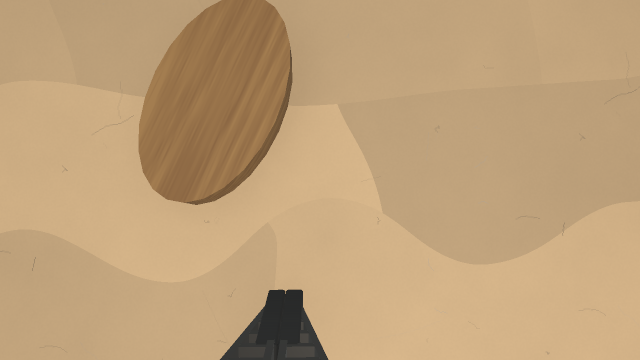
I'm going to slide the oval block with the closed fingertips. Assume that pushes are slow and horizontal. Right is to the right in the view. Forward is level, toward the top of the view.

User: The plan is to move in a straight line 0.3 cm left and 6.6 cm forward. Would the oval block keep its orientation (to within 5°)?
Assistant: No
